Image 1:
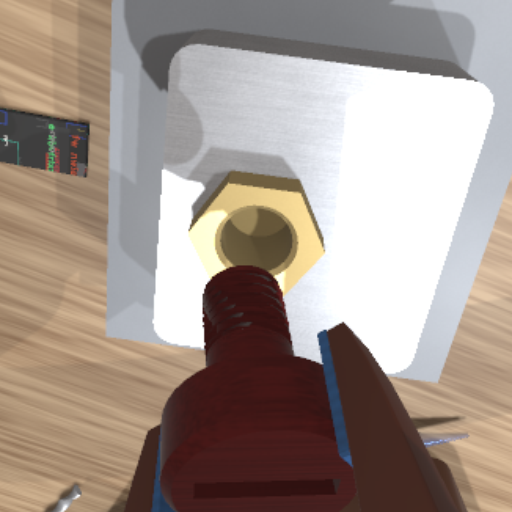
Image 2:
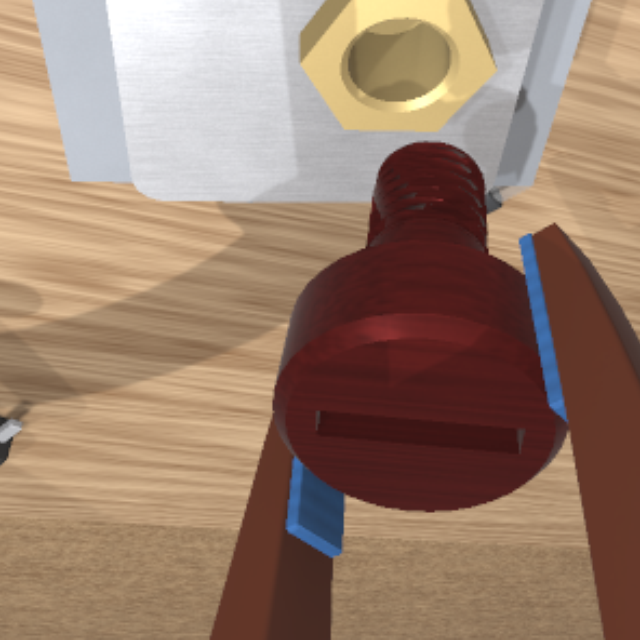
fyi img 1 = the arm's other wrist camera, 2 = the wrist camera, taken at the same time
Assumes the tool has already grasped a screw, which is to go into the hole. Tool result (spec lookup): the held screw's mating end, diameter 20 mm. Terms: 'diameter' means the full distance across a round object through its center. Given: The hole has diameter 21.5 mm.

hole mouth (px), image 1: [256, 243]
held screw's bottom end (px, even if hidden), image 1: [241, 294]
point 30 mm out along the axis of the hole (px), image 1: [250, 298]
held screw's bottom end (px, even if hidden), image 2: [429, 183]
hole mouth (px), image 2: [400, 67]
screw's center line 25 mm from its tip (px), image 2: [425, 281]
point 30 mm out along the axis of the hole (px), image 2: [416, 171]
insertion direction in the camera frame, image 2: [-0.10, -0.67, 0.74]
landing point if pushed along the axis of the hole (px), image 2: [411, 74]
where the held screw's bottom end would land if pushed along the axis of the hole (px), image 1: [248, 237]

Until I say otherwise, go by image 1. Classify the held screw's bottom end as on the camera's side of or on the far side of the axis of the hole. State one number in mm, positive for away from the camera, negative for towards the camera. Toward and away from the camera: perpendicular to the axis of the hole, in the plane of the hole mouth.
-1.8

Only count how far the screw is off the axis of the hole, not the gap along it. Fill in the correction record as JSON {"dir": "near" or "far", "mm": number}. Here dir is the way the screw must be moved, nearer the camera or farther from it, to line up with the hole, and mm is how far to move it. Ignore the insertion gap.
{"dir": "far", "mm": 1.8}

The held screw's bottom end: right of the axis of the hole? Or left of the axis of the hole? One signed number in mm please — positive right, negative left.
-2.4

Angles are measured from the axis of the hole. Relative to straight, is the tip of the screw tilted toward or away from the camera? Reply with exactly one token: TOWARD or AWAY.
TOWARD

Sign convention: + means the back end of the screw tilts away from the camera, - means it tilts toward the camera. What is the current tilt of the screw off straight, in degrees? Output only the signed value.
+9
